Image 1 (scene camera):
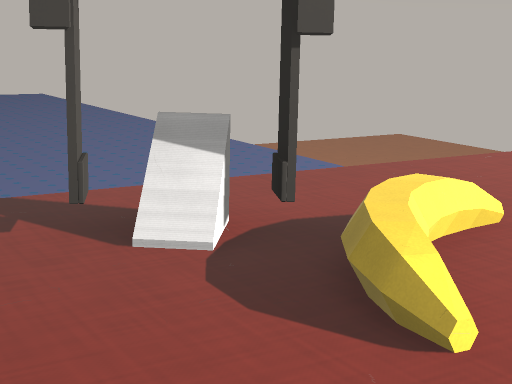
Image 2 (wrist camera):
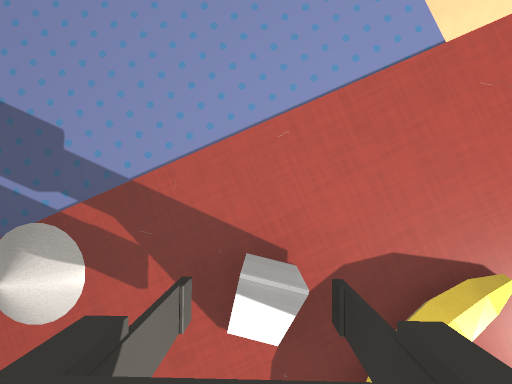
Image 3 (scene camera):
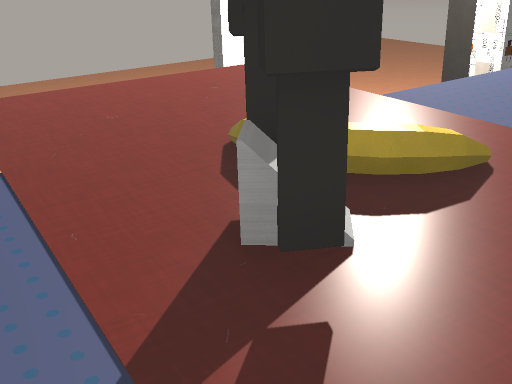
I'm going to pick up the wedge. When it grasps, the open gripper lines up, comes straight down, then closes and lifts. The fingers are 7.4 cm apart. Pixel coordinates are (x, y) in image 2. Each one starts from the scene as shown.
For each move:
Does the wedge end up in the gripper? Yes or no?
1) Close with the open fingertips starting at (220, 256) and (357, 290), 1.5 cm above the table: Yes
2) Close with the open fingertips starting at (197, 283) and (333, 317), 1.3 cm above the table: Yes
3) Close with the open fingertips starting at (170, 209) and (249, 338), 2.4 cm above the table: No
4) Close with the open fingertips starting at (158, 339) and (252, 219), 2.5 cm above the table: No
